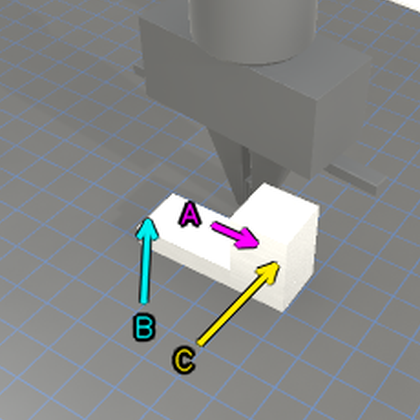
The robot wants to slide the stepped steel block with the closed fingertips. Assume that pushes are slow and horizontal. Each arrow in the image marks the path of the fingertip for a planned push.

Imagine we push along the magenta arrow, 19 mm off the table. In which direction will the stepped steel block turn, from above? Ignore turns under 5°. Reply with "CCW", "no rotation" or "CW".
no rotation
